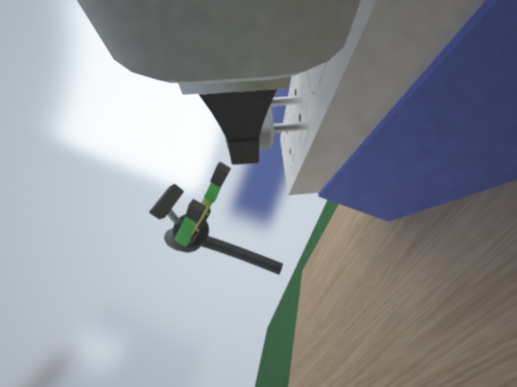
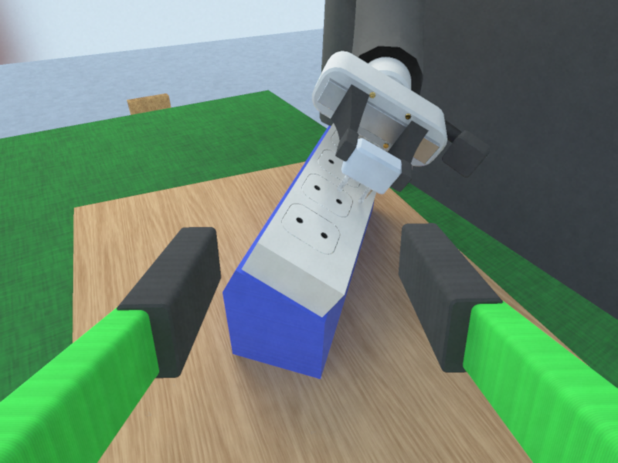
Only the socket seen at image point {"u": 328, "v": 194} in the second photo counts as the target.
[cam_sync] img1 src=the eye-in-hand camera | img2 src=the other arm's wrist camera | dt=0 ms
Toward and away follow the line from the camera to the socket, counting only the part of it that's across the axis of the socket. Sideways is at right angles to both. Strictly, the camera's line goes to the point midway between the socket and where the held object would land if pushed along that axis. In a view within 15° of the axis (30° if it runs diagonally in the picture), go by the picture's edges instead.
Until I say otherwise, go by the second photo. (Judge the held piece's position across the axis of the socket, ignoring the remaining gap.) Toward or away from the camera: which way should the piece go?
Toward the camera

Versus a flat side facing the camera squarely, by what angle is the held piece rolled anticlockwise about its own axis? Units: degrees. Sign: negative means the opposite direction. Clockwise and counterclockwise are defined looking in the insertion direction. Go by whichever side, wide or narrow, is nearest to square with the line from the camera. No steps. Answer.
15

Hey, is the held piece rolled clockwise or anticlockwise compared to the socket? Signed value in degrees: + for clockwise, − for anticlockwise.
-7

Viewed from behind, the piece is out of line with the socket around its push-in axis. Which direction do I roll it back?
Clockwise

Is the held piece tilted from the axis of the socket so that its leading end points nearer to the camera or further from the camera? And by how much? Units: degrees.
0 degrees
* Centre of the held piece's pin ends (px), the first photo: [303, 112]
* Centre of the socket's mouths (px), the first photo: [297, 105]
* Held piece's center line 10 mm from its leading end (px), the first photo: [285, 113]
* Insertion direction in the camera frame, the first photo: [1.00, -0.08, 0.04]
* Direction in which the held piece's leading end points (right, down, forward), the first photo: [1.00, -0.09, 0.03]
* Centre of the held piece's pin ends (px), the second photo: [349, 195]
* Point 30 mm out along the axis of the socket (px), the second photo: [348, 165]
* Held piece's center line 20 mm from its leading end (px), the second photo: [363, 177]
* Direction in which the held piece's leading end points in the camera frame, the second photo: [-0.45, 0.61, 0.65]
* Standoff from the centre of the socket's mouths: 1.2 mm
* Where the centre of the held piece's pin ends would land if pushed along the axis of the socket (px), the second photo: [348, 196]
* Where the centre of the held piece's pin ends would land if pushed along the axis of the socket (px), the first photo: [305, 112]
